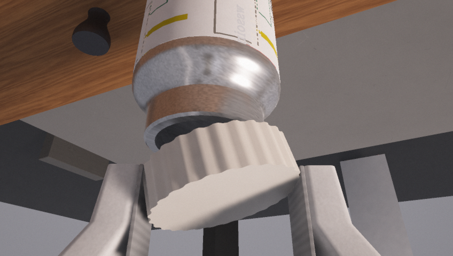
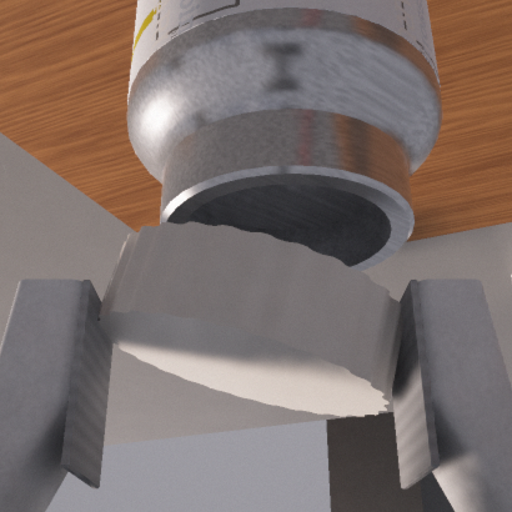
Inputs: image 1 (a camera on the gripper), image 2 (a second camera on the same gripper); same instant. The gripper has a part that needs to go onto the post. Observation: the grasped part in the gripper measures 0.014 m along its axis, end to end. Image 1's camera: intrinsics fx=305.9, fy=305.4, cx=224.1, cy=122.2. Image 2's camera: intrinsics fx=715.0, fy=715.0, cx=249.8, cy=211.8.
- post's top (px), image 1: (204, 145)
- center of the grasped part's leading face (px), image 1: (216, 162)
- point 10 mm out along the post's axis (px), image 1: (203, 171)
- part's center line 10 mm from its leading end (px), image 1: (224, 190)
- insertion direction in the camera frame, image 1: [0.00, -0.87, 0.50]
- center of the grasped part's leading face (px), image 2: (261, 289)
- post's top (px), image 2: (286, 237)
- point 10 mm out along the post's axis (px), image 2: (287, 292)
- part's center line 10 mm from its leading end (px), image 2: (245, 346)
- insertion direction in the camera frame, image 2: [0.00, -0.88, 0.48]
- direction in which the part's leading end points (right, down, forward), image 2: [0.27, -0.87, 0.41]
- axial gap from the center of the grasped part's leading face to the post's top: 8.1 mm
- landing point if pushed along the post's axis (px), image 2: (260, 245)
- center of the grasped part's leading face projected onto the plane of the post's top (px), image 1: (216, 140)

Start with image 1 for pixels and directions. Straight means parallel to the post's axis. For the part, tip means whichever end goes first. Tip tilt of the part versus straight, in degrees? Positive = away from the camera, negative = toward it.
+4°

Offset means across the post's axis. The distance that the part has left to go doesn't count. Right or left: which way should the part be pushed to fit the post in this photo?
It should be pushed to the left.

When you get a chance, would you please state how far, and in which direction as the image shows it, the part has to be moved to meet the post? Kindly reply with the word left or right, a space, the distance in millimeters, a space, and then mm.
left 4.1 mm

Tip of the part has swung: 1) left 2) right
1

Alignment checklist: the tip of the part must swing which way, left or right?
right

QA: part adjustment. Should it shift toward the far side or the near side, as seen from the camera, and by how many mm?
Far side, 3.6 mm

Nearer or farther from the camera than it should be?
nearer
